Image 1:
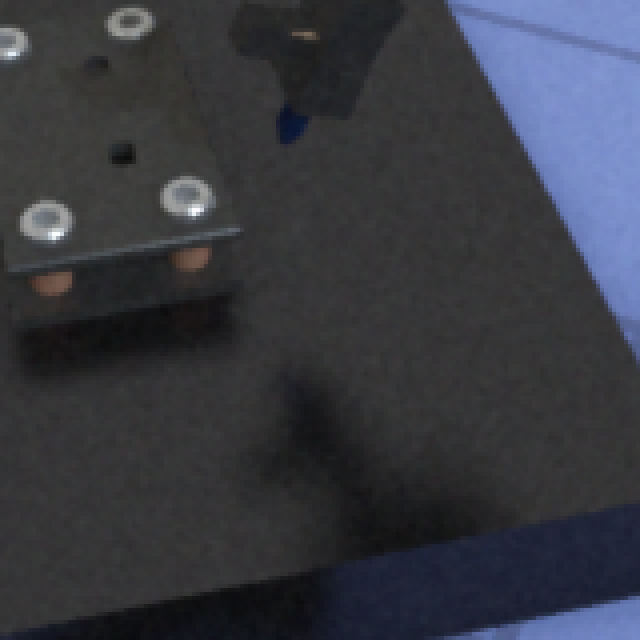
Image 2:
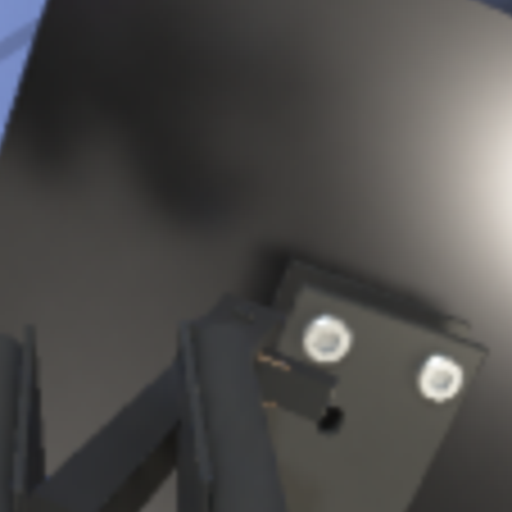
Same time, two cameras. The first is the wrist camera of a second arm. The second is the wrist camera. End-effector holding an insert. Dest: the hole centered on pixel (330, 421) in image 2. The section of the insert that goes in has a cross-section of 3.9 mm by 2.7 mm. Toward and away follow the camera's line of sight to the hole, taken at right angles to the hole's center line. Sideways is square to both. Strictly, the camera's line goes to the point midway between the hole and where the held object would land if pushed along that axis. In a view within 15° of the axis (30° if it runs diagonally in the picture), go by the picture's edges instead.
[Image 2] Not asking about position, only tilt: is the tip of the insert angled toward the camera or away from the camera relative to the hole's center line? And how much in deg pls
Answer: away, 16°

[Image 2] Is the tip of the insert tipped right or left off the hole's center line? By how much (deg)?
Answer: right, 15°

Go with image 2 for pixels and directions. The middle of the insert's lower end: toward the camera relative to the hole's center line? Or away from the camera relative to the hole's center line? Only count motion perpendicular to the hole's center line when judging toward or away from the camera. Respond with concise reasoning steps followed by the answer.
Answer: Image 2: tip at (255, 327), hole at (330, 421)
Image 1: tip at (283, 139), hole at (122, 153)
Let g be the gap along the axis, d the offset away from image 2's camera, and s the offset to the right in image 2
s ≈ -5.0 mm
In image 2 it looks -13.6 mm out along the axis: 0.5 g + 0.87 d + 0.03 s = -13.6
In image 1 it looks 0.3 mm out along the axis: 0.76 g + 0.43 d - 0.49 s = 0.3
Solving: g = 8.8 mm, d = -20.5 mm
Answer: toward
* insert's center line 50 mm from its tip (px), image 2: (126, 465)
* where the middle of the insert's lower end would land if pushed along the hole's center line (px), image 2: (246, 299)
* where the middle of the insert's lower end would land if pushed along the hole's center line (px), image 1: (283, 197)
